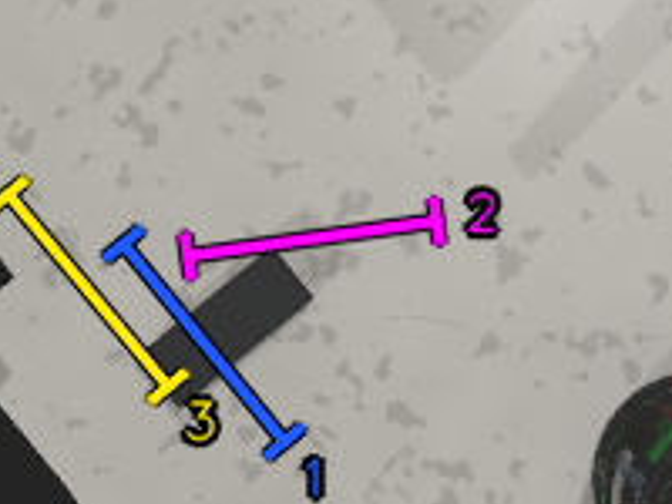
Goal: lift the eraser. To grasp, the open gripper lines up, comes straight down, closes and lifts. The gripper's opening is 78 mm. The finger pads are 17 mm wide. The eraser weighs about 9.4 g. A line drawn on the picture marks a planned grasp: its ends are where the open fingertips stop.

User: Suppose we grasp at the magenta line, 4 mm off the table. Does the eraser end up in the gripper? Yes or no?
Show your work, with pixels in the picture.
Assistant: Open fingertips: [187, 256] and [436, 221]
Way in: clear.
The fingers overlap it by 7 mm from their tips.
They only catch its edge, so the first finger pushes it aside.
Answer: No
